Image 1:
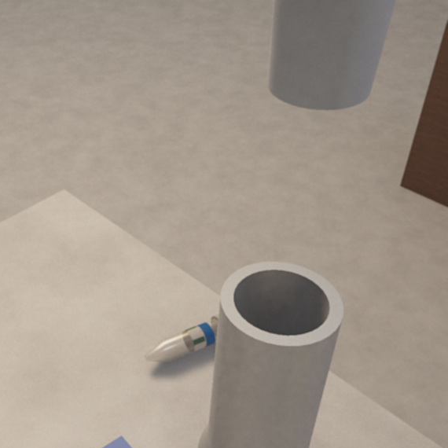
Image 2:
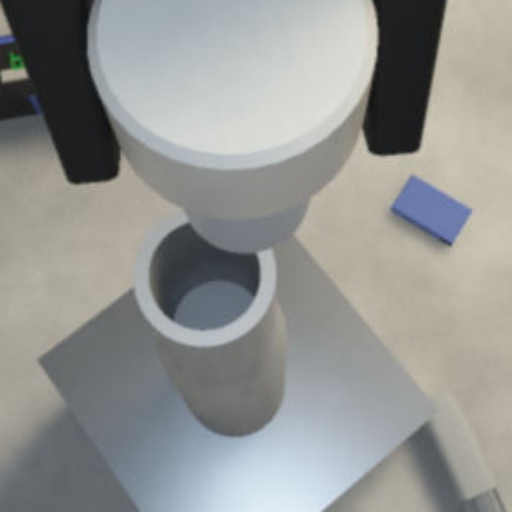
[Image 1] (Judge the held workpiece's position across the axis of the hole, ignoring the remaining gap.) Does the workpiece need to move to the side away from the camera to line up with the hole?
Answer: No
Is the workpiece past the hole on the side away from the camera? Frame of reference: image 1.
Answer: Yes
